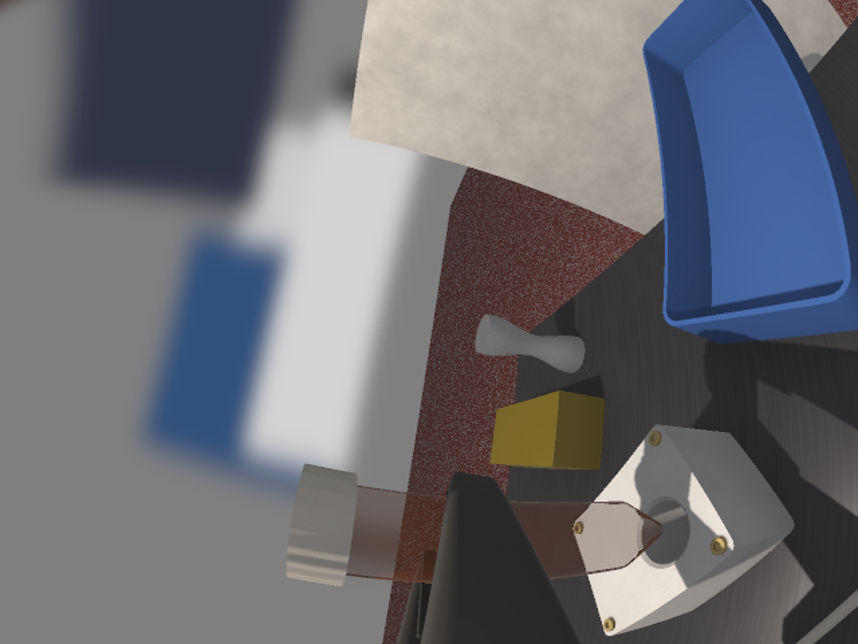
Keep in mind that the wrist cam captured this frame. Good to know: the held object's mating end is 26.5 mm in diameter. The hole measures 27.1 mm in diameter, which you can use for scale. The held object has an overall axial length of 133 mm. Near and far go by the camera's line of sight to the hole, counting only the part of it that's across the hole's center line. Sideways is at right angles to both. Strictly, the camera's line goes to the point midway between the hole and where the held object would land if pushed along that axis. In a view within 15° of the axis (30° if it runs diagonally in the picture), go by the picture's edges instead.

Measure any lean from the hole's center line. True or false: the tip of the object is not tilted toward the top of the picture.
False
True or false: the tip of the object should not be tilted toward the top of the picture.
True
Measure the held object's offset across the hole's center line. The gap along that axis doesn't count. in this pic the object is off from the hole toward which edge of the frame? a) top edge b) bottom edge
a
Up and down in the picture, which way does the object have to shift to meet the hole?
Down
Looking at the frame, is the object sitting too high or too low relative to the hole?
Too high
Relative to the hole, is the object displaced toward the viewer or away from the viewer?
Away from the viewer
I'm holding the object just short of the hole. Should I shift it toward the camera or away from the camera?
I should shift it toward the camera.
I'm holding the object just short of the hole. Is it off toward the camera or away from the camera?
It's off away from the camera.
